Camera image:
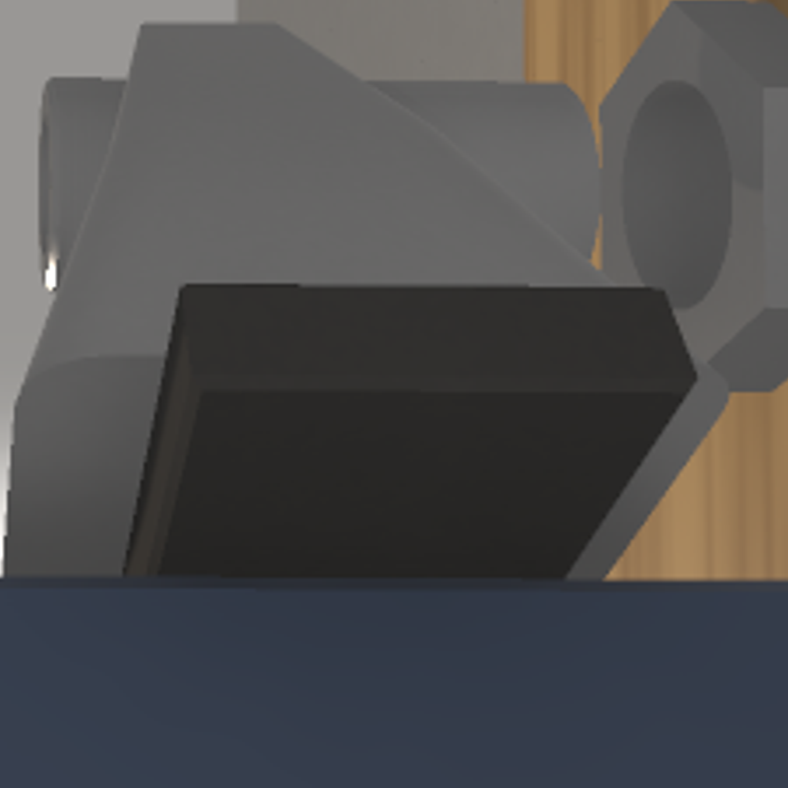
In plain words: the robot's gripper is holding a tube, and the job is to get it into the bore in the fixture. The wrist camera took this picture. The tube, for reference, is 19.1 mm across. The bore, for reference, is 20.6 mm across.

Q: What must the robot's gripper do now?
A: It's lined up and straight, so slide it straight in.
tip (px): (554, 188)
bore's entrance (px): (673, 194)
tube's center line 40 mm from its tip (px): (108, 184)
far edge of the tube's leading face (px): (515, 188)
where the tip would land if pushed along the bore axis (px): (672, 189)
